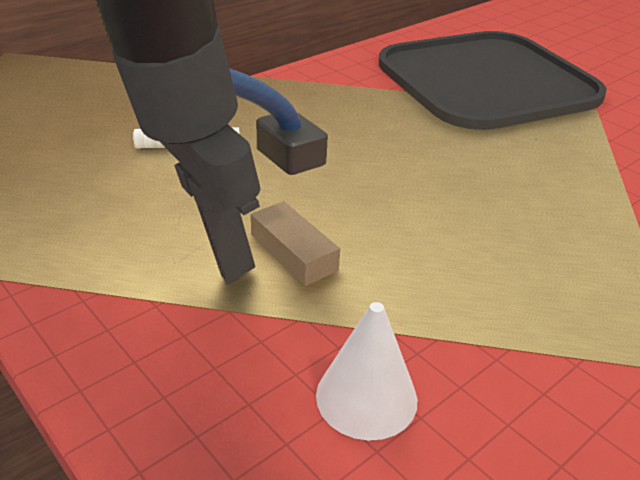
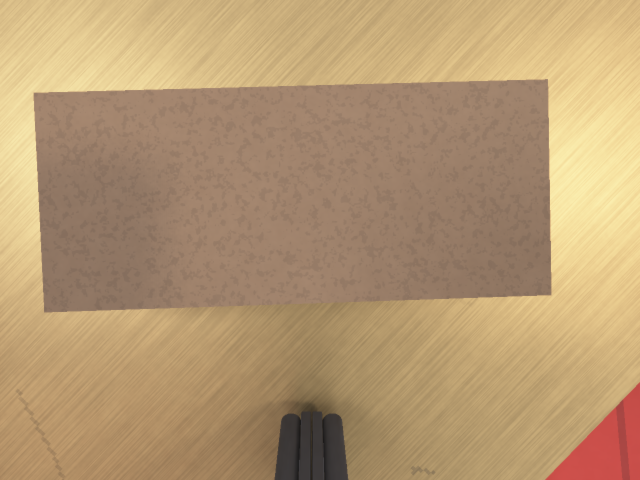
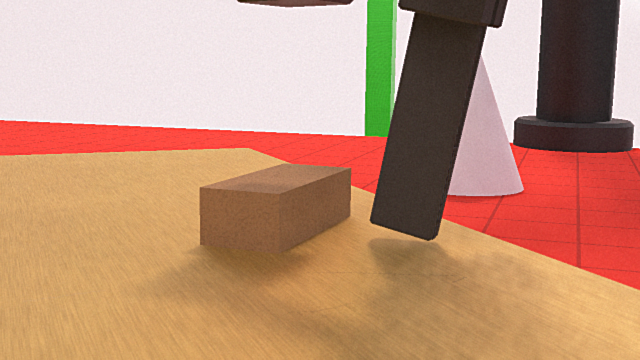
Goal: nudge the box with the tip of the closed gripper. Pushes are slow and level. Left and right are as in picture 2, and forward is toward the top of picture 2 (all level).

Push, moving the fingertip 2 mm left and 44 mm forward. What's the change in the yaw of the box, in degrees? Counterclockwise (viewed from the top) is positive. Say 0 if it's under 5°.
0
